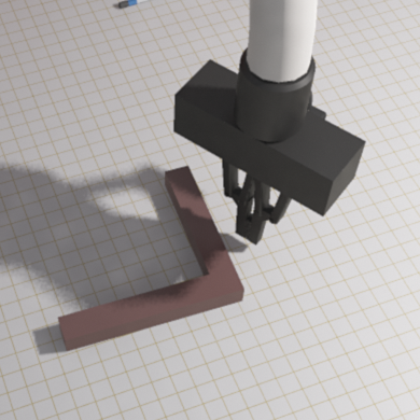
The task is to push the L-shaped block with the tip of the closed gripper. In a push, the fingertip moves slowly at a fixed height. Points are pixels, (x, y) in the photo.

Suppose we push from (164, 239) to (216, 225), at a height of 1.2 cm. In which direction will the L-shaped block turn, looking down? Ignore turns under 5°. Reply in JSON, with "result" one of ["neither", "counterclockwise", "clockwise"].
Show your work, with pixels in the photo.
In the photo, it goes mostly right.
The center of mass is at (172, 271).
The push's line passes above the center of mass.
Pushing right, above the center of mass, turns it clockwise.
Answer: {"result": "clockwise"}
